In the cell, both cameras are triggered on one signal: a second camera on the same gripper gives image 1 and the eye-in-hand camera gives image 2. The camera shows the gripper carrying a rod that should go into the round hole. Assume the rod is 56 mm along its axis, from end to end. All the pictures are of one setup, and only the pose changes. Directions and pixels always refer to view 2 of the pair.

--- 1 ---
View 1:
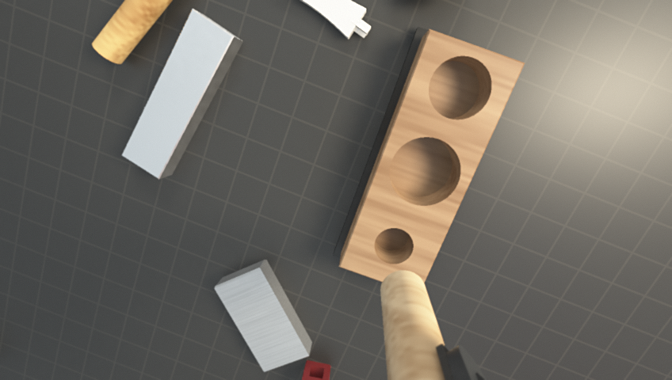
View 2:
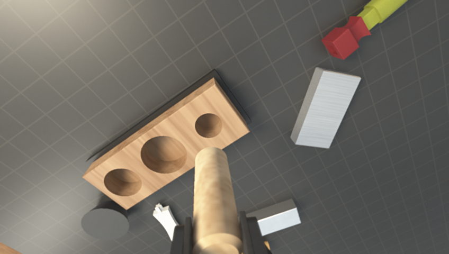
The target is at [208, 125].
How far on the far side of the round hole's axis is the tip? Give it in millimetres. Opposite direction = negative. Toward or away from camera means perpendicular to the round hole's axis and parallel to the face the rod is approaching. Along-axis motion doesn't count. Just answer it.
0.0
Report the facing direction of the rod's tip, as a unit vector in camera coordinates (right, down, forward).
[-0.11, -0.43, 0.89]
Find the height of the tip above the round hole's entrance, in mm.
40.4

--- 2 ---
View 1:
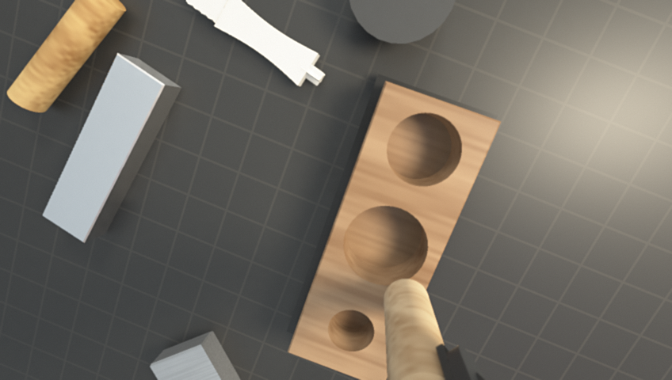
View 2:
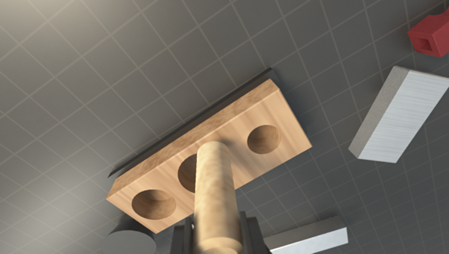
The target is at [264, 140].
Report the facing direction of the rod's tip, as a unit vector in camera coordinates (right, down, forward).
[-0.08, -0.52, 0.85]
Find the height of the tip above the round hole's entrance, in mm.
5.1
